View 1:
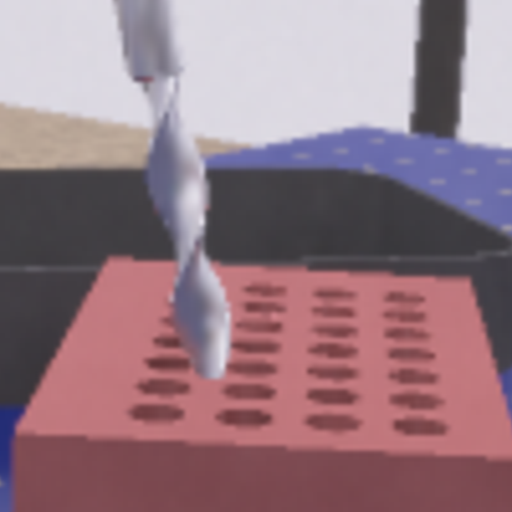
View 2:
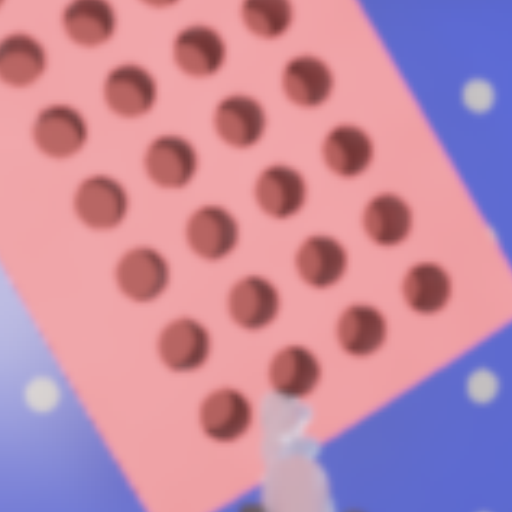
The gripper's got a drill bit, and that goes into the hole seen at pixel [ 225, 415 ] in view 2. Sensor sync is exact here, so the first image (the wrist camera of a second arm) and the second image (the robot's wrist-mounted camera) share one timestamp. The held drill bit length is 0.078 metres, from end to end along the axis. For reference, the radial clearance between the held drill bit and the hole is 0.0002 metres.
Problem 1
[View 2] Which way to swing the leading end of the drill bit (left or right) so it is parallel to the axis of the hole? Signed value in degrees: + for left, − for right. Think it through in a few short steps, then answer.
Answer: Leading end at [285, 409]
50 mm back along its center line: [296, 501]
If it were straight, that would be at [367, 444]
The difference has a component of 68.7 px left
At about 8.19 px/mm, that's 68.7 / 8.19 = 8.4 mm
Its tail end leans asin(8.4 / 50) = 10° that way, so its leading end points right
Final answer: 10
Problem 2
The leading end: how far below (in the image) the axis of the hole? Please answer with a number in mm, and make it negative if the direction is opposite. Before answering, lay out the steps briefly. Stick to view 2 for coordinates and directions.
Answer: Leading end at [285, 409], hole at [225, 415]
Gap along the axis ≈ 7.4 mm
Pushed straight in, it lands at [276, 405]
Its miss has a component of 9.4 px toward the top of the picture
Scale that way ≈ 6.35 px/mm
Offset = 9.4 / 6.35 = 1.5 mm
Final answer: -1.5
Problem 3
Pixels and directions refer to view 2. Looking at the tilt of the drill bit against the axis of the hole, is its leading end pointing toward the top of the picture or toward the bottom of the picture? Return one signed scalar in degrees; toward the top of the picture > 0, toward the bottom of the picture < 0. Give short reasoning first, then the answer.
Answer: Leading end at [285, 409]
50 mm back along its center line: [296, 501]
If it were straight, that would be at [367, 444]
The difference has a component of 56.6 px toward the bottom of the picture
At about 8.32 px/mm, that's 56.6 / 8.32 = 6.8 mm
Its tail end leans asin(6.8 / 50) = 8° that way, so its leading end points toward the top of the picture
Final answer: 8
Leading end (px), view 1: [210, 372]
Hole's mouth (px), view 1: [155, 413]
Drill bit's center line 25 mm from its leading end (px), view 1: [180, 203]
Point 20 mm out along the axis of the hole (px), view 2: [247, 427]
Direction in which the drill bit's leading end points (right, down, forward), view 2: [-0.01, -0.02, 1.00]
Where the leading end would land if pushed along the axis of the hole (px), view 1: [207, 422]
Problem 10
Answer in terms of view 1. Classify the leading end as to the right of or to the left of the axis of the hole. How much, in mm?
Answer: 7.5 mm right
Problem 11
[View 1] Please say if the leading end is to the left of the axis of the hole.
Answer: No
